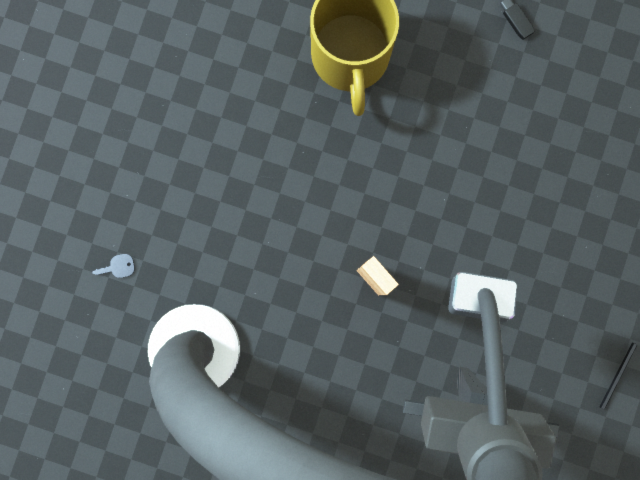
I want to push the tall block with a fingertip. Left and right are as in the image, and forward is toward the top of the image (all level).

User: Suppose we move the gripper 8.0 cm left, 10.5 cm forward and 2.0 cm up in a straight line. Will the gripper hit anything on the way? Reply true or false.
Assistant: true
